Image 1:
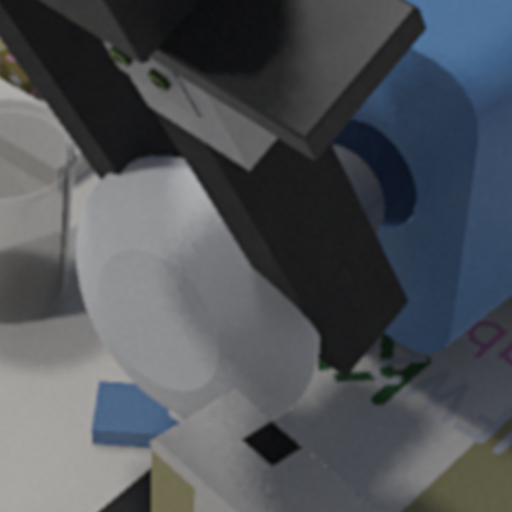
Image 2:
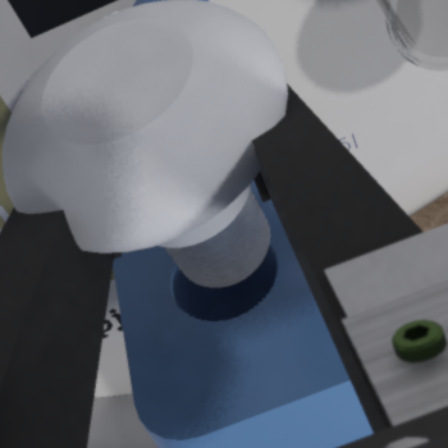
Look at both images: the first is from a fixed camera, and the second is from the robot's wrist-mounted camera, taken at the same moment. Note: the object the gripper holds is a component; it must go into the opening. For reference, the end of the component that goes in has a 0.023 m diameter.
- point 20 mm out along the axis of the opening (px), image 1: (303, 220)
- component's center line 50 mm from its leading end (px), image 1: (189, 298)

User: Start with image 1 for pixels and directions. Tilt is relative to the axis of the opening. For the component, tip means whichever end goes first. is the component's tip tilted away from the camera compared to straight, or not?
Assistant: yes
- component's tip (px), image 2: (224, 244)
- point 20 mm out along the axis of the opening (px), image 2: (198, 216)
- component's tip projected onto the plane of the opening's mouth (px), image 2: (230, 258)
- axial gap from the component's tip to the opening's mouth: 5.4 mm
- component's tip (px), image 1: (341, 193)

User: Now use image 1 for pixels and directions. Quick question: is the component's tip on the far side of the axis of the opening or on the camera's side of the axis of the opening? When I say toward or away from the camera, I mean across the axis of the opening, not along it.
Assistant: far side

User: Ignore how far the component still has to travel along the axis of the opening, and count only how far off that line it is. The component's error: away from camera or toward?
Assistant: Away from the camera.
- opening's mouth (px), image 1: (368, 174)
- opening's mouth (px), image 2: (223, 273)
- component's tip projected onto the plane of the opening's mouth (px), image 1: (358, 181)

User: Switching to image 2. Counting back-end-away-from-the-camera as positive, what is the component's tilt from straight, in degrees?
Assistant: -6.8 degrees
